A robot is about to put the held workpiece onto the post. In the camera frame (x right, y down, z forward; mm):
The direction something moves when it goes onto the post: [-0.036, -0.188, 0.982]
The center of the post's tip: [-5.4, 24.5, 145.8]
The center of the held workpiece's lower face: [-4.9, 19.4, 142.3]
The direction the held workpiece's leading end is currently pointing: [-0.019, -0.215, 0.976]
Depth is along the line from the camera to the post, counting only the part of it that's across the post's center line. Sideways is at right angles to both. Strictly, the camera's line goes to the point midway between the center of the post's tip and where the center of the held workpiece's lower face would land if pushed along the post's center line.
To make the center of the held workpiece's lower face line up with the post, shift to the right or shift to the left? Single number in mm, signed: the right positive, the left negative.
0

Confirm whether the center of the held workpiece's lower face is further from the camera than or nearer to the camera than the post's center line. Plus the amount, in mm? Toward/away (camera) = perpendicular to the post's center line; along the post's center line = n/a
6 mm nearer

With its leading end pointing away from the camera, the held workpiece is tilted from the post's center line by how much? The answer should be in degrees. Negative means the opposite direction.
-2

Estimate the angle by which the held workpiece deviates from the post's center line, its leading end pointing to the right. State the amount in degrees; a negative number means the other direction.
+1
